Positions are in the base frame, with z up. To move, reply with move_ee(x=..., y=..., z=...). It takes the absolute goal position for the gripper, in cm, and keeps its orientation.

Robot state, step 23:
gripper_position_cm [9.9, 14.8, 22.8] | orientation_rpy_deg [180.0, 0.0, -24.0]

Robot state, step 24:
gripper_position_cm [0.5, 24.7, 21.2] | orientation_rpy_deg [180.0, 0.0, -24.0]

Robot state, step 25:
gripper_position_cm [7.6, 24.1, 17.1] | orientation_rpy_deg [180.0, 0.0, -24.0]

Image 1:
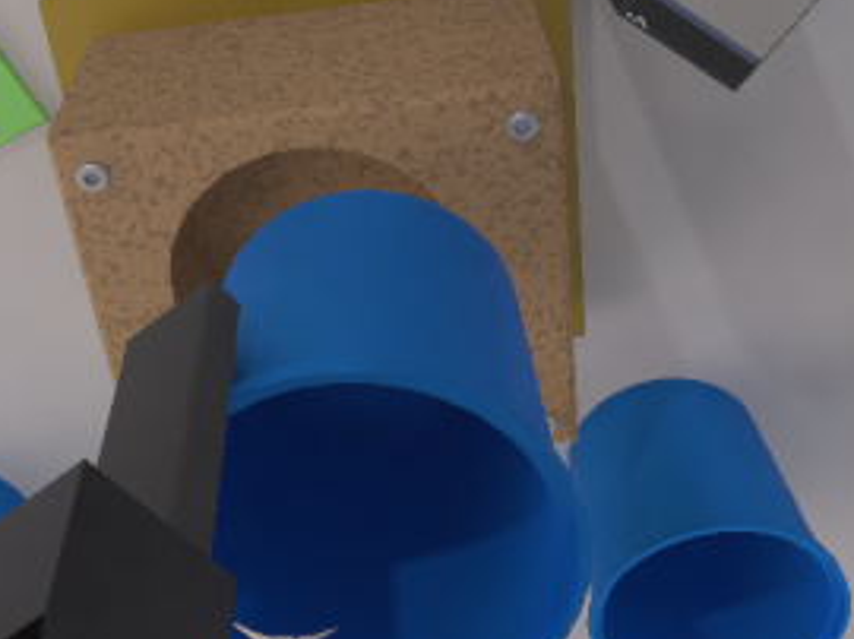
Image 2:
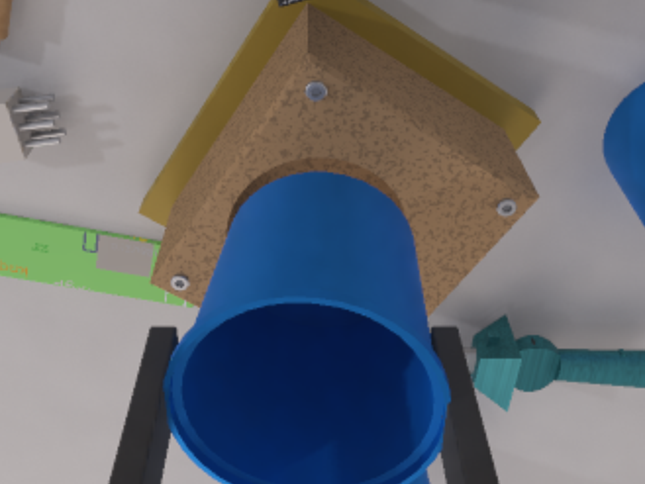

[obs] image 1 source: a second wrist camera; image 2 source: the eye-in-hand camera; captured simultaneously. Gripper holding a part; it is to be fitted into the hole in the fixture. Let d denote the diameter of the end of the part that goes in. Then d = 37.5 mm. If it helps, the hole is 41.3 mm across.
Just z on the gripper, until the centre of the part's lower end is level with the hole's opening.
move_ee(x=7.6, y=24.1, z=15.2)
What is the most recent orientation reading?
[180.0, 0.0, -24.0]
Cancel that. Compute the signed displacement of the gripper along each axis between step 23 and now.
[-2.3, 9.3, -5.7]
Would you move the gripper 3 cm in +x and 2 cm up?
move_ee(x=10.6, y=24.1, z=19.1)
